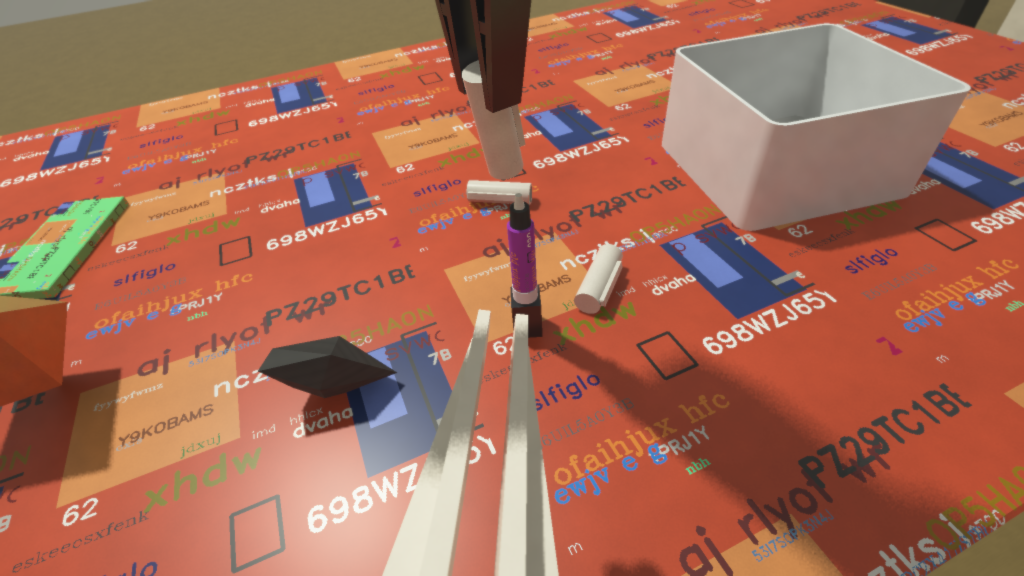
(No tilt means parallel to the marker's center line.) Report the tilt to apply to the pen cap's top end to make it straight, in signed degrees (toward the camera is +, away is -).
-8.7°
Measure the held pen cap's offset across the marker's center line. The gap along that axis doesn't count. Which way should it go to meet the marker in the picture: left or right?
Right
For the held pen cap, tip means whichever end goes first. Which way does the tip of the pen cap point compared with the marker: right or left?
Right
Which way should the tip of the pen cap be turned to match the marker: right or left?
Left
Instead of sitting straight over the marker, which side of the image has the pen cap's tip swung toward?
Right
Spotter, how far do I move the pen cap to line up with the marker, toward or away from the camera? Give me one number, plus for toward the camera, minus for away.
+4.6 mm
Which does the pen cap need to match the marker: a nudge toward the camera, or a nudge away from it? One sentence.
It needs a nudge toward the camera.
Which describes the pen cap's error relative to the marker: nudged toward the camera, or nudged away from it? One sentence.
It's nudged away from the camera.
